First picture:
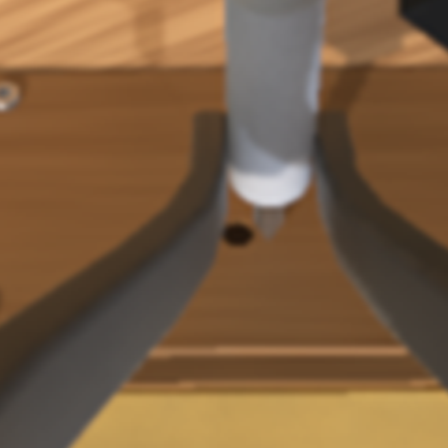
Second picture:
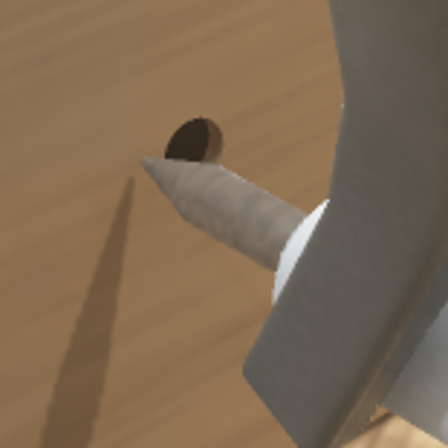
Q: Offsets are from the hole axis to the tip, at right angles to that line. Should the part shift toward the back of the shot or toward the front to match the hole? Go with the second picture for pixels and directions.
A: Toward the back

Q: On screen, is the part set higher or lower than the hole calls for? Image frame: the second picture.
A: lower

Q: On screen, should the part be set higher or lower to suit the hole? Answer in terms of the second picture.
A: higher
